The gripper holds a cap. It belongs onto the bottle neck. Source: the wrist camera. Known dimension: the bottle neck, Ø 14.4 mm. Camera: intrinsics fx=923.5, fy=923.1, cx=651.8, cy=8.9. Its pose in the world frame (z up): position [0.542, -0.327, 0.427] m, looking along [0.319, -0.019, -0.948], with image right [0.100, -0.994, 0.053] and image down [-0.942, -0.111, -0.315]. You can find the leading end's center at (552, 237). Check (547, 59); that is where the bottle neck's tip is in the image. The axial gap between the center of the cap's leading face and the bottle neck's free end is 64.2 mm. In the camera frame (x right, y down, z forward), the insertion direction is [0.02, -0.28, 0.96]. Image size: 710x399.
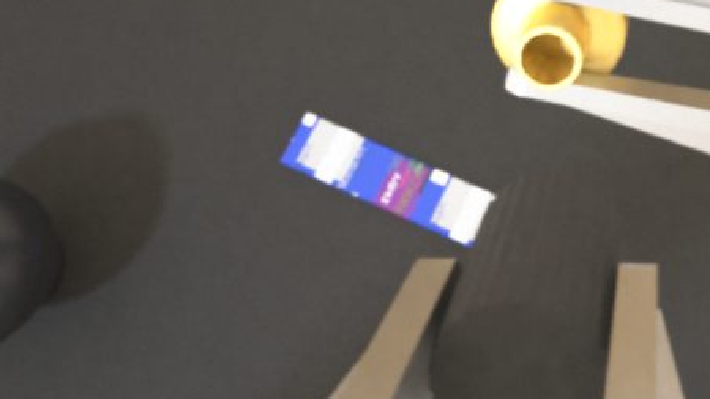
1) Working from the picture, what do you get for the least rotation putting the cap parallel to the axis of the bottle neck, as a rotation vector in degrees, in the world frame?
[0, 0, 0]

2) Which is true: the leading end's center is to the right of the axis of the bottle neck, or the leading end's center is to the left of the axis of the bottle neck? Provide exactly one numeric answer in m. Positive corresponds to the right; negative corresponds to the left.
0.0096

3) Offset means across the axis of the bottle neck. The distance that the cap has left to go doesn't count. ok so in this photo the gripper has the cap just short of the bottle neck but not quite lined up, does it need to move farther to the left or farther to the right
farther to the left

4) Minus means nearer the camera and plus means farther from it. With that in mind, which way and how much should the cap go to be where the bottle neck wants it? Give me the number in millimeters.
-1.2 mm

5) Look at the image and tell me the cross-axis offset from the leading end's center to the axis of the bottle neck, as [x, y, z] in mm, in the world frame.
[2.5, 9.2, 1.7]

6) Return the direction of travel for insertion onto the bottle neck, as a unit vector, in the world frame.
[0.58, -0.01, -0.82]

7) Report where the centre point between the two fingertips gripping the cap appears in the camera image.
(541, 279)

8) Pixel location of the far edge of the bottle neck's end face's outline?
(538, 90)

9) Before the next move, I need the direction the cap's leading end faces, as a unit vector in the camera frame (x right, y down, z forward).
[0.02, -0.29, 0.96]

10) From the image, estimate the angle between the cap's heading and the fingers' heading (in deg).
0°

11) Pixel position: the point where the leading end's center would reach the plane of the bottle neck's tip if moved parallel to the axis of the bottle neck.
(590, 77)
